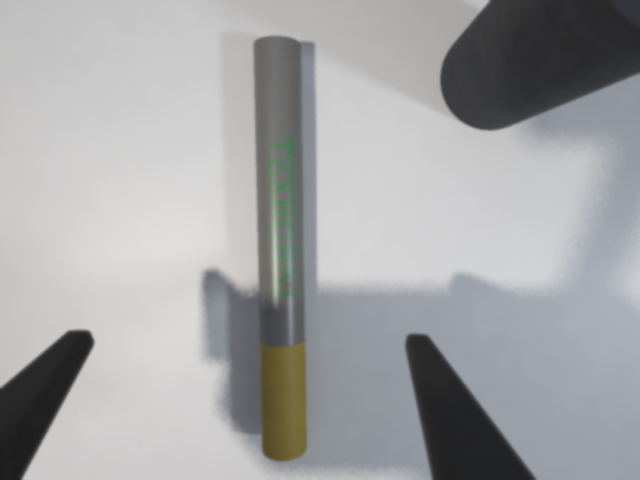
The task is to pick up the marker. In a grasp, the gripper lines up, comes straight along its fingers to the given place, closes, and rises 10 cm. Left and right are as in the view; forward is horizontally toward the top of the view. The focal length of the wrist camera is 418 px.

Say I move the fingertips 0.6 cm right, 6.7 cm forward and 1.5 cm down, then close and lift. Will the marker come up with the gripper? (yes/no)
no

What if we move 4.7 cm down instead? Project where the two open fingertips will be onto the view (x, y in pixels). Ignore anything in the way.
(161, 296) and (378, 299)

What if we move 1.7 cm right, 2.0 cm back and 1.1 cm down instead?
(177, 395) and (456, 398)

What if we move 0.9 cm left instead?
(55, 337) and (368, 340)

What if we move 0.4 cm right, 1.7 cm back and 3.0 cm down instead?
(154, 360) and (396, 362)

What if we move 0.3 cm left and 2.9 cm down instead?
(132, 307) and (378, 310)
